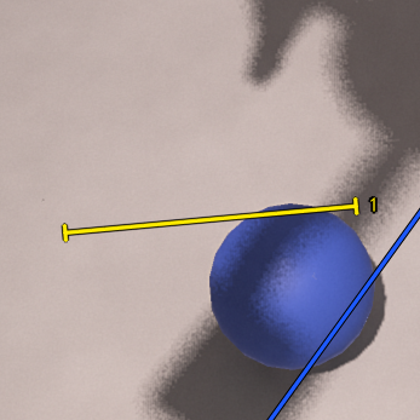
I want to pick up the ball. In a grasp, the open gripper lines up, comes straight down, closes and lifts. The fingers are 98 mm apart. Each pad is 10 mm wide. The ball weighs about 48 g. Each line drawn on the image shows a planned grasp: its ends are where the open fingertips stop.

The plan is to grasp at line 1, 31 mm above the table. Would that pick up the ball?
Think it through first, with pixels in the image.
Open fingertips: (65, 232) and (356, 206)
Way in: clear.
The fingers overlap it by 14 mm from their tips.
They only catch its edge, so the first finger pushes it aside.
Answer: No
